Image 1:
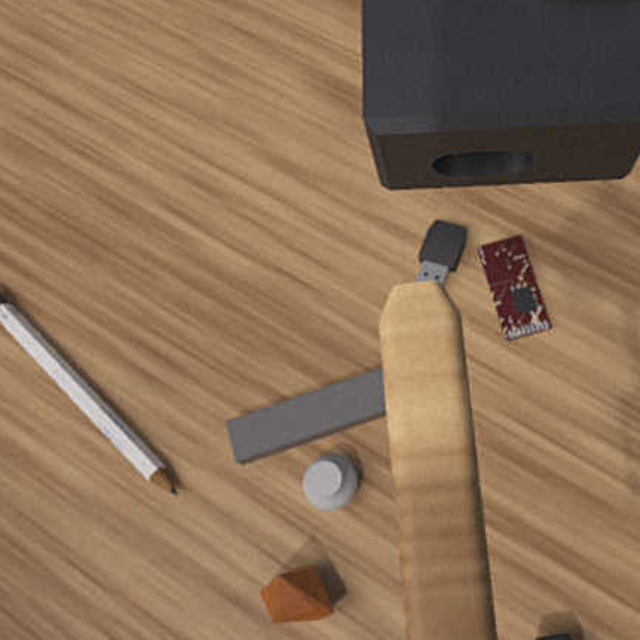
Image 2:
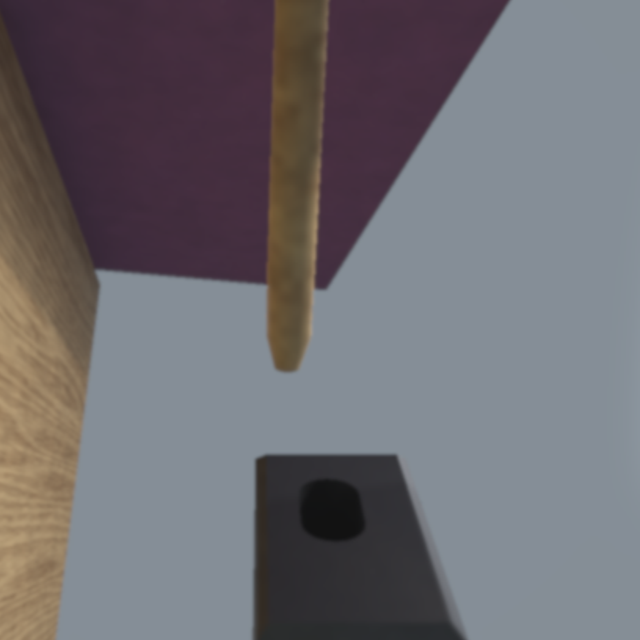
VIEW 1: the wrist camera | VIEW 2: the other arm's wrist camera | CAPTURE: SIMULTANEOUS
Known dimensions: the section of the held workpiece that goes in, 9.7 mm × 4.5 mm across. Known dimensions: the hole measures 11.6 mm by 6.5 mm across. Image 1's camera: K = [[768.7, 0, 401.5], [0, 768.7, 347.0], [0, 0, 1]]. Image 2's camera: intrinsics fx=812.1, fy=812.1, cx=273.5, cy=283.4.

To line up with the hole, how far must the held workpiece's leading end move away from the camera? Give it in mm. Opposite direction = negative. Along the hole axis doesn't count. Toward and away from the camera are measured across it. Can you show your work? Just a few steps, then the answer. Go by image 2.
Image 2: leading end at (286, 360), hole at (331, 508)
Image 1: leading end at (416, 285), hole at (482, 163)
Let g be the gap along the axis, d the offset away from image 2's camera, and s the offset to the right in image 2
s ≈ -5.0 mm
In image 2 it looks 15.0 mm out along the axis: 0.85 g + 0.53 d + 0.02 s = 15.0
In image 1 it looks -8.4 mm across the axis (right is positive): -0.99 d + 0.11 s = -8.4
Solving: g = 12.8 mm, d = 7.9 mm
Final answer: -7.9
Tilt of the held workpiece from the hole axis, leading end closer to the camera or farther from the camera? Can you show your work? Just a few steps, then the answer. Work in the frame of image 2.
If it were straight, the held workpiece would be seen about 68° from end-on
It's seen about 64° from end-on
Its tail end leans 68 - 64 = 4° closer to the camera, so its leading end points farther from the camera
Final answer: Farther
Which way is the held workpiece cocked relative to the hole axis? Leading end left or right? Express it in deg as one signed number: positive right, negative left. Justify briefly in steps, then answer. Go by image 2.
Leading end at (286, 360)
30 mm back along its center line: (298, 72)
If it were straight, that would be at (290, 70)
The difference has a component of 8.6 px right
At about 10.52 px/mm, that's 8.6 / 10.52 = 0.8 mm
Its tail end leans asin(0.8 / 30) = 2° that way, so its leading end points left
Final answer: -2
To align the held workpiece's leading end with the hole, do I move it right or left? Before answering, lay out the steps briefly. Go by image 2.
Leading end at (286, 360), hole at (331, 508)
Gap along the axis ≈ 12.9 mm
Pushed straight in, it lands at (285, 467)
Its miss has a component of 46.6 px left
Scale that way ≈ 9.38 px/mm
Offset = 46.6 / 9.38 = 5.0 mm
Final answer: Right
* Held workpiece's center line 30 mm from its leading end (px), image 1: (442, 547)
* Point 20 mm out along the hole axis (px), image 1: (489, 334)
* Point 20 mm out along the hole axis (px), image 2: (336, 323)
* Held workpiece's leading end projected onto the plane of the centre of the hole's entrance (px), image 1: (414, 182)
